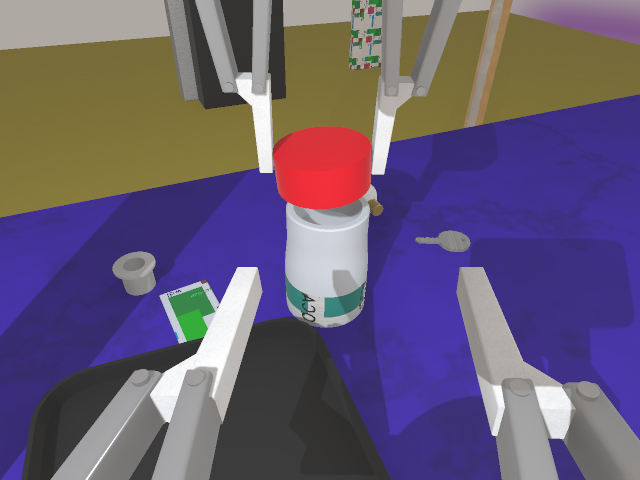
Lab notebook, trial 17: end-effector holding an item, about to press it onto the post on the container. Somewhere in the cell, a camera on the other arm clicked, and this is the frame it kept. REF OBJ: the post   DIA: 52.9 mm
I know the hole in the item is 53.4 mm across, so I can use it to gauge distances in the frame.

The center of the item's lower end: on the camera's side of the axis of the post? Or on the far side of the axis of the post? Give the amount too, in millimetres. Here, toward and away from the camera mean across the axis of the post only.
far side, 1.7 mm
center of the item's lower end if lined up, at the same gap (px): (328,184)
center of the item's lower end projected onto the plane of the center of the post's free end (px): (323,204)
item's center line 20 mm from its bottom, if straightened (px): (324,153)
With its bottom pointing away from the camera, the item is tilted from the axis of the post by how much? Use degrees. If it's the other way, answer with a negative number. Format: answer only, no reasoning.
1.1
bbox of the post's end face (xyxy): [287, 185, 368, 229]
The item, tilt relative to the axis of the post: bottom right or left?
right
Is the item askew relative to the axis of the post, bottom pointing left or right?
right
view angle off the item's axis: 59.2°
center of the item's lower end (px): (324,183)
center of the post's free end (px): (327,205)
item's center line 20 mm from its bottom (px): (321,153)
